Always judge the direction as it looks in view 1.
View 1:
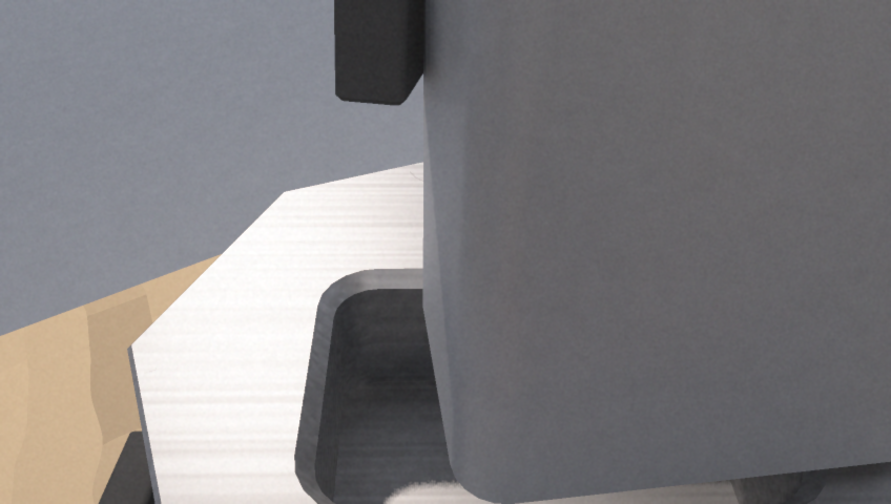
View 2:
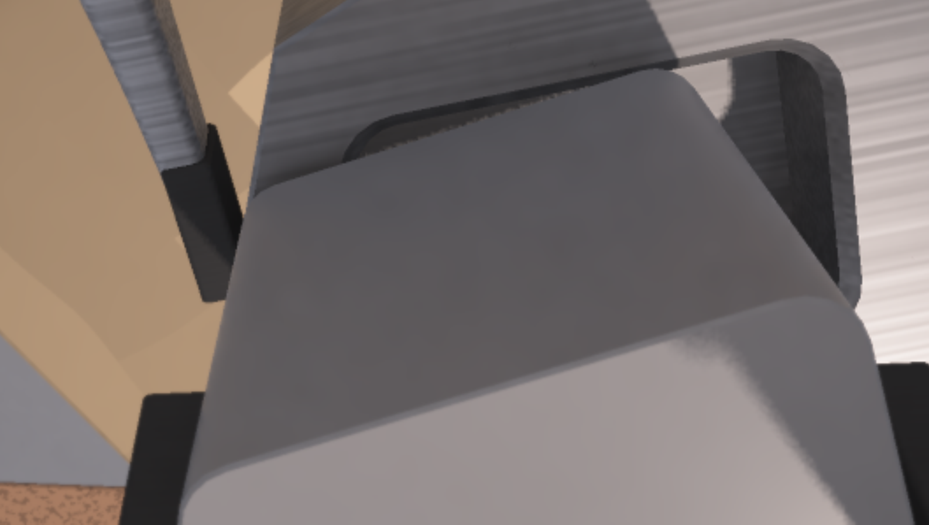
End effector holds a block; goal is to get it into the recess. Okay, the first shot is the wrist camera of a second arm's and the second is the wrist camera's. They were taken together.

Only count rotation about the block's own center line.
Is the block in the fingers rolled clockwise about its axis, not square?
No
